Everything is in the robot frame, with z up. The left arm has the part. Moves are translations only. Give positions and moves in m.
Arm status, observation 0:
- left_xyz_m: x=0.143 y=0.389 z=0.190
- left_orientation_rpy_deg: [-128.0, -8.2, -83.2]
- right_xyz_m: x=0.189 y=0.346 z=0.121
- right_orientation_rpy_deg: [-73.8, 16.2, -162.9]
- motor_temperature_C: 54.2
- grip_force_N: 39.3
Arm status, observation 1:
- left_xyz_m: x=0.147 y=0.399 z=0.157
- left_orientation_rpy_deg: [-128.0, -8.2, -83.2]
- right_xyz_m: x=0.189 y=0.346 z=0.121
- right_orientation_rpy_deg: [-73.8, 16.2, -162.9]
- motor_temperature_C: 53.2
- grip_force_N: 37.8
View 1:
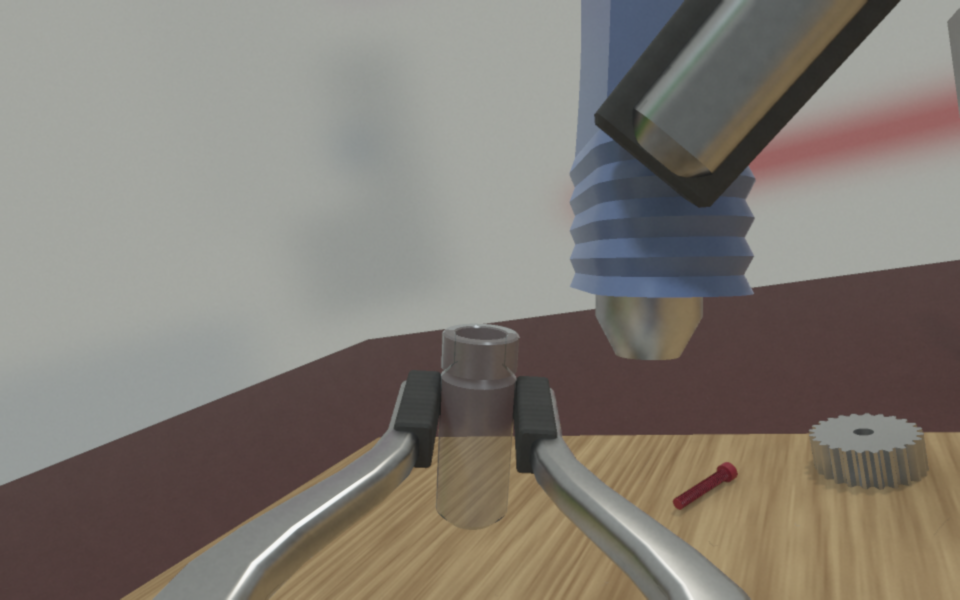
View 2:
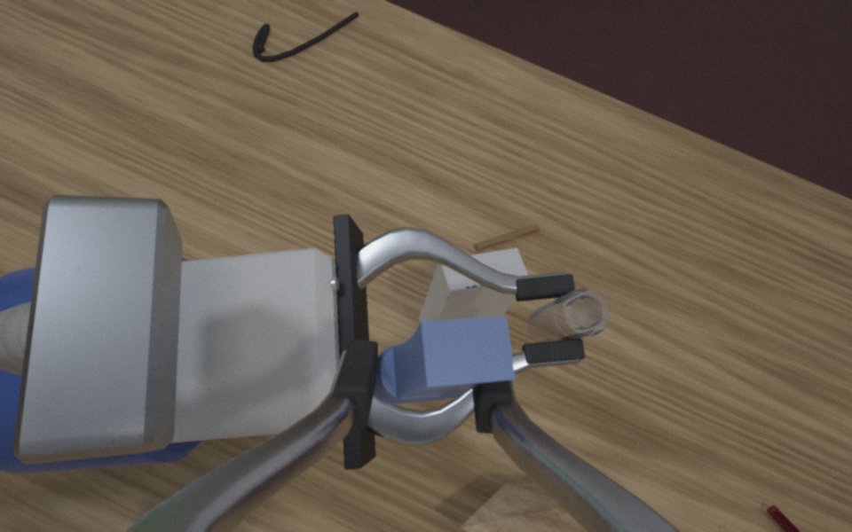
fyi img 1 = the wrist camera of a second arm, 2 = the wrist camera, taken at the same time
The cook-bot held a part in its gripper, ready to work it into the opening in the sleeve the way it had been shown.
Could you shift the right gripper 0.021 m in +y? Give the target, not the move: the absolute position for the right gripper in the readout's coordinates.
x=0.189 y=0.367 z=0.121
